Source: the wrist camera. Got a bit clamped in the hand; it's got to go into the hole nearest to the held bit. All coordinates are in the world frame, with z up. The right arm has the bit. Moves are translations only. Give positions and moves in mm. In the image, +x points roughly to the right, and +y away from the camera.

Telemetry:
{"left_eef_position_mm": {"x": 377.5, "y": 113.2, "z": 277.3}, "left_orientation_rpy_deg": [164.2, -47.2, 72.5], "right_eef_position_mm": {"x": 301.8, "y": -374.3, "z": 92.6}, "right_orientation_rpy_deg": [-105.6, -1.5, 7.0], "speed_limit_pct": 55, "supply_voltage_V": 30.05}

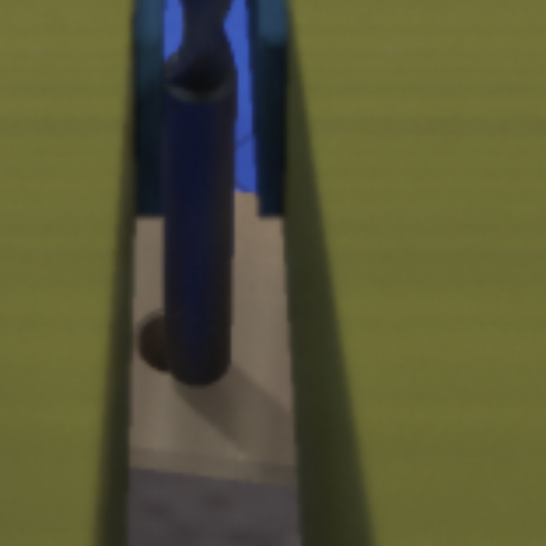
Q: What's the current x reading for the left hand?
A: 377.5 mm

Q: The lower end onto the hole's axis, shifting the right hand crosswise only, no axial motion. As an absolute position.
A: {"x": 299.9, "y": -371.9, "z": 92.6}

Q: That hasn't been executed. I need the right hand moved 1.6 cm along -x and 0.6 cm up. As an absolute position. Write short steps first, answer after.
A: Now at {"x": 301.8, "y": -374.3, "z": 92.6}
Move by {"x": -16.0, "y": 0.0, "z": 6.0}
x: 301.8 - 16.0 = 285.8
y: -374.3 + 0.0 = -374.3
z: 92.6 + 6.0 = 98.6
Answer: {"x": 285.8, "y": -374.3, "z": 98.6}
